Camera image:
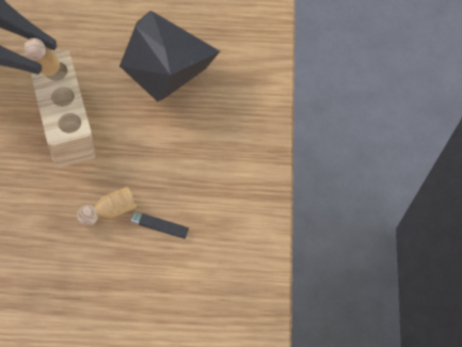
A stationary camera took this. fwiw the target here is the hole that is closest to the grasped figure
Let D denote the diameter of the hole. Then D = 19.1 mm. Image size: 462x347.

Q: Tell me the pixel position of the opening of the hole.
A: [56, 71]

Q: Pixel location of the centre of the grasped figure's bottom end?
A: [48, 64]

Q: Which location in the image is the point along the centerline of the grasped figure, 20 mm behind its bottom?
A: [41, 57]

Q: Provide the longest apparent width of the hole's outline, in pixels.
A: 23 px

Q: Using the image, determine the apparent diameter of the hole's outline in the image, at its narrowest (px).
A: 19 px

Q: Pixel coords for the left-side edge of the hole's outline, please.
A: [45, 73]

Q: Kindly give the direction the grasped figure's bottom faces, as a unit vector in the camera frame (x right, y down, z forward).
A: [0.12, 0.06, 0.99]

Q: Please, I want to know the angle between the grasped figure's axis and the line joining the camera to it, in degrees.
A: 23°

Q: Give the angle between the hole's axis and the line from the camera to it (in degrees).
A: 37°

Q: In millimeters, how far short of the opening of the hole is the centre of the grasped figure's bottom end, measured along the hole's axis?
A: 9.4 mm

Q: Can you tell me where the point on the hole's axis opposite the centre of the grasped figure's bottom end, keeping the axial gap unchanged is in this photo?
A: [54, 64]

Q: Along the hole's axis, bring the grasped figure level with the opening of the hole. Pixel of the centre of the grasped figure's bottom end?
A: [50, 71]

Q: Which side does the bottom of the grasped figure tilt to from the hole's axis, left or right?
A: right

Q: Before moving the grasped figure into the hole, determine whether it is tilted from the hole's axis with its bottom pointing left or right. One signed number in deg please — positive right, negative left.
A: +12

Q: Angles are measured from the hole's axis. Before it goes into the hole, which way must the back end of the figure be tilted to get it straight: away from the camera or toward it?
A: The back end must be tilted 17° away from the camera.

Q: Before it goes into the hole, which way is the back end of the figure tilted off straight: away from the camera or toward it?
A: The back end is tilted 17° toward the camera.
